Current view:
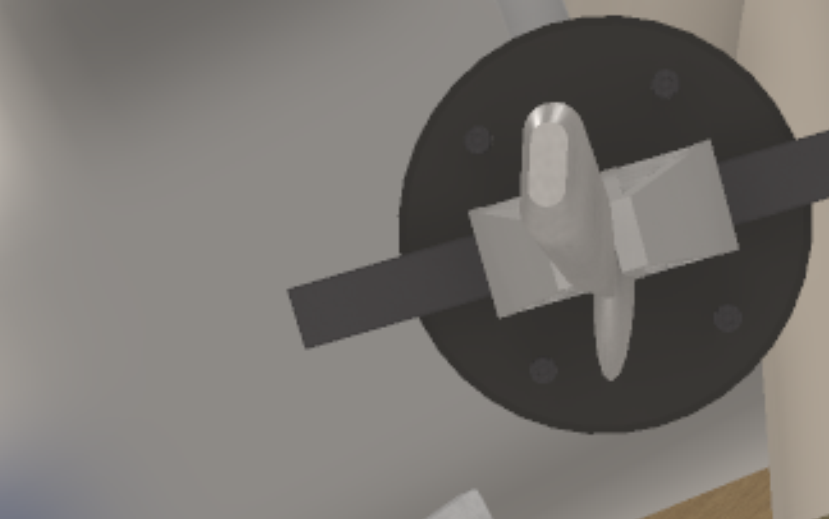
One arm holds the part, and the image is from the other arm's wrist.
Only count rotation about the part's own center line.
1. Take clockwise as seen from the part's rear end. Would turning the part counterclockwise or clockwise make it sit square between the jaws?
Clockwise

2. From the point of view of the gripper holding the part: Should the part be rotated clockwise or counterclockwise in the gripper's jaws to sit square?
Clockwise
